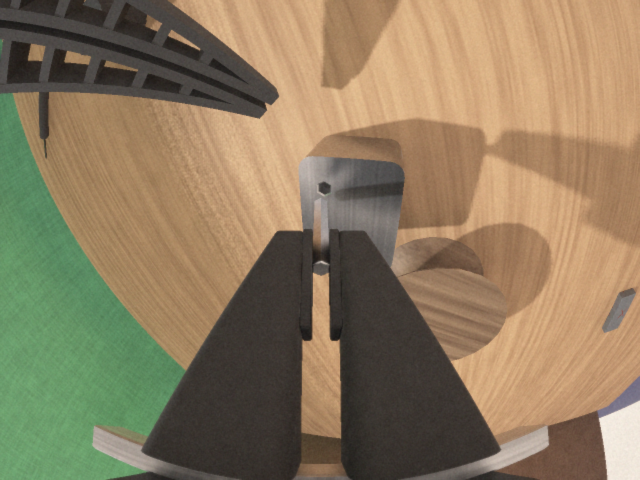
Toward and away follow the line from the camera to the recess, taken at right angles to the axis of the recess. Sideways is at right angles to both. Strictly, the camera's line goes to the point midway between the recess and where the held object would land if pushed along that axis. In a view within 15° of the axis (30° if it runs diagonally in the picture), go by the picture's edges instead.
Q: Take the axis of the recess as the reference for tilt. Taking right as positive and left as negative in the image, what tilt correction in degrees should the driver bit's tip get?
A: 12°
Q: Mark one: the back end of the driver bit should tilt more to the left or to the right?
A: left
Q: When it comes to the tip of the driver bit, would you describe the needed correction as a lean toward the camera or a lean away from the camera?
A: Toward
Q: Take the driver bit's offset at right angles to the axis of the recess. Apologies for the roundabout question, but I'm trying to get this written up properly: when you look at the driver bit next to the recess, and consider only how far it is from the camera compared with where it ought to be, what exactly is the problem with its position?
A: It's too far from the camera
